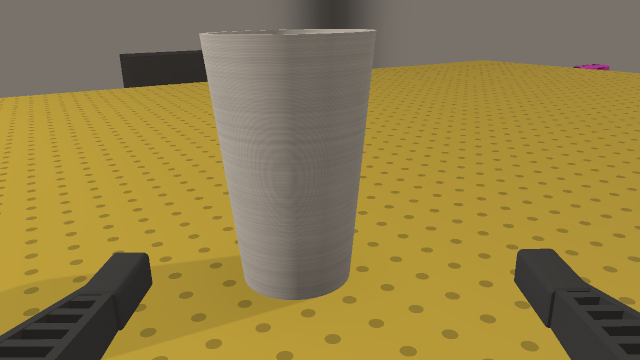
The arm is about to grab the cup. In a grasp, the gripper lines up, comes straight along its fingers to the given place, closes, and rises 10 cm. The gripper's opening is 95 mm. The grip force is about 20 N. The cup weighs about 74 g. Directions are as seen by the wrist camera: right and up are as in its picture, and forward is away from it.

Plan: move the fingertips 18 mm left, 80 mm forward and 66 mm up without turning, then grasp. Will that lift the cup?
Yes
